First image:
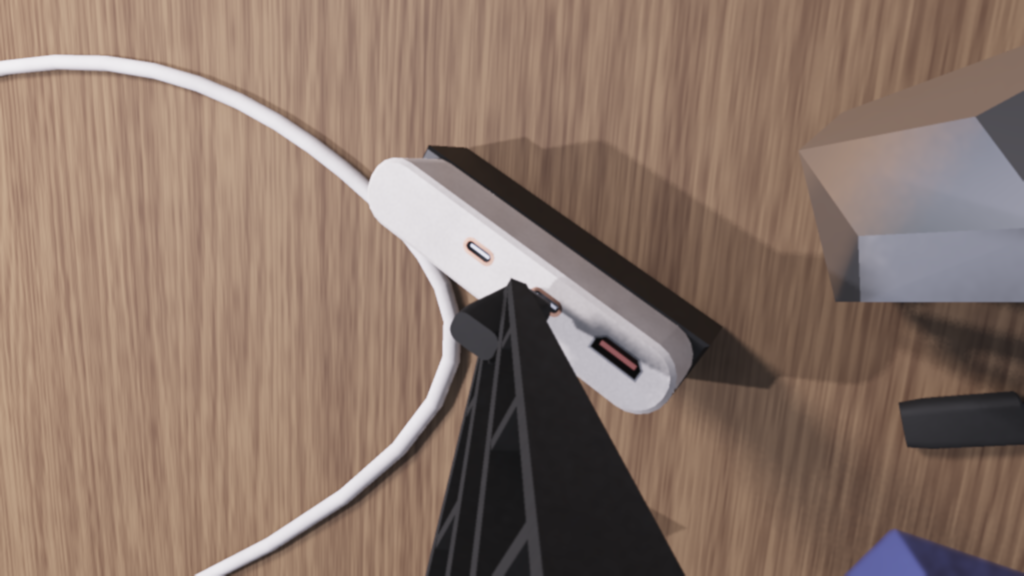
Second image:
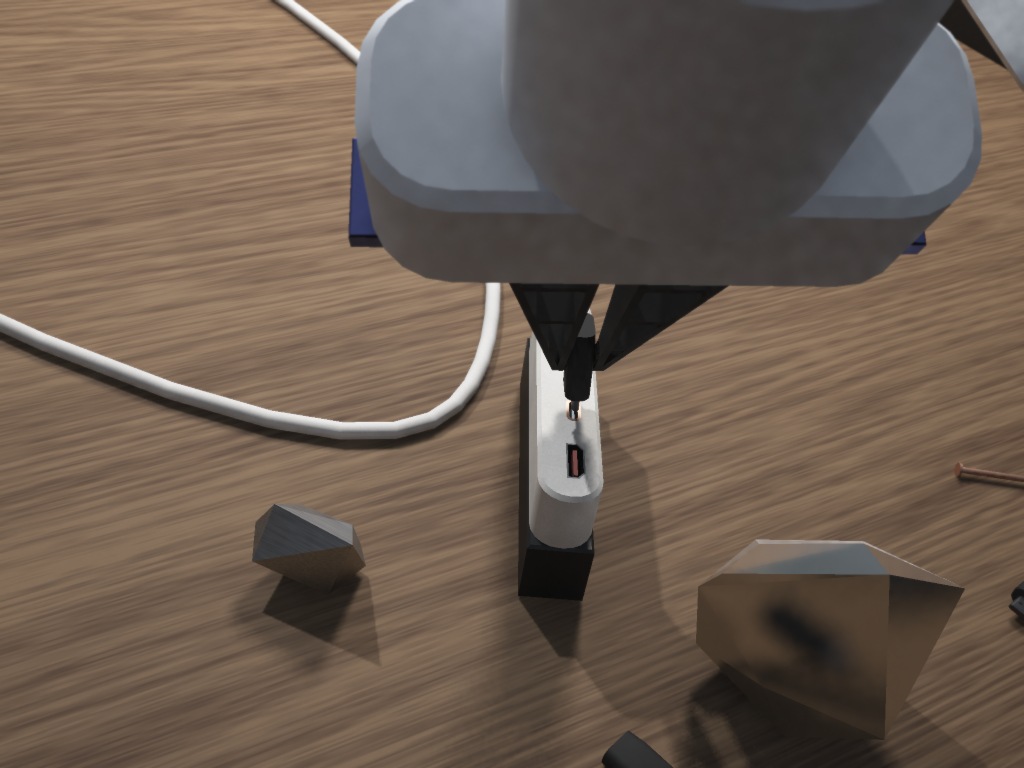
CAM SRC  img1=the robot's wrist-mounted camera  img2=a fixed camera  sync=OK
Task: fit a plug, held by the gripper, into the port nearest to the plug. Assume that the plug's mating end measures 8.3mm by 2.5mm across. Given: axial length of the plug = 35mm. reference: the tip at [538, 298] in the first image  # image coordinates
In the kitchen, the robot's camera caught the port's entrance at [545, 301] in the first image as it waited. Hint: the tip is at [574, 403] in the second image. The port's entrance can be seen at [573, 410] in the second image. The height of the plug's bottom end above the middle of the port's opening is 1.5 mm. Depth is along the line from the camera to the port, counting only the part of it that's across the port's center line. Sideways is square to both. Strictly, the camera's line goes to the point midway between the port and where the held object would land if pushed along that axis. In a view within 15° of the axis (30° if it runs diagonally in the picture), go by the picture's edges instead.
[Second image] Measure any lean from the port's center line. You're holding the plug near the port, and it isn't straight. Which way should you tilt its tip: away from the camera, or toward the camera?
toward
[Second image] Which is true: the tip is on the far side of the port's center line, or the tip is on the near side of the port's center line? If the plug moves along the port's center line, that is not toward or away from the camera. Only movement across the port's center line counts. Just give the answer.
far side
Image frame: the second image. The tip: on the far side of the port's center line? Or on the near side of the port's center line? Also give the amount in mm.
1.8 mm to the far side
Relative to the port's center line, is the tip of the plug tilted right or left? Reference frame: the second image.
right
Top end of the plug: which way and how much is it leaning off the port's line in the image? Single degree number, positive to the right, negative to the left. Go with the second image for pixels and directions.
-4°
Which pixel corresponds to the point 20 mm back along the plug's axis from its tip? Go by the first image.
[503, 318]
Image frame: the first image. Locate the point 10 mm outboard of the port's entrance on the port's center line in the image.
[530, 308]
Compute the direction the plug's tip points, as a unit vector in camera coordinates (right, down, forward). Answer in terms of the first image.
[0.46, -0.23, 0.86]
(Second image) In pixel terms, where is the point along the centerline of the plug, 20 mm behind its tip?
[579, 359]
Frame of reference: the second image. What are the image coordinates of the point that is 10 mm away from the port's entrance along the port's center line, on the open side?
[577, 388]
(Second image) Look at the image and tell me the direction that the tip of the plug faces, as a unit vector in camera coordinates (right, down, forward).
[-0.04, 0.74, 0.68]
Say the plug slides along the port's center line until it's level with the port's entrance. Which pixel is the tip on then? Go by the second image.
[573, 406]
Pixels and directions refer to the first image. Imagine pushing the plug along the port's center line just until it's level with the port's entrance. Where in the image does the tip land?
[540, 297]
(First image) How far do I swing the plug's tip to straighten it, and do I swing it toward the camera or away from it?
3°, away from the camera
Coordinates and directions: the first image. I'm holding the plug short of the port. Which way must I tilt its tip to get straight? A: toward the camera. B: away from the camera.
B
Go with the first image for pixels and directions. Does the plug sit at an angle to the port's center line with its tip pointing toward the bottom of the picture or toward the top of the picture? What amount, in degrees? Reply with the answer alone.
3 degrees up
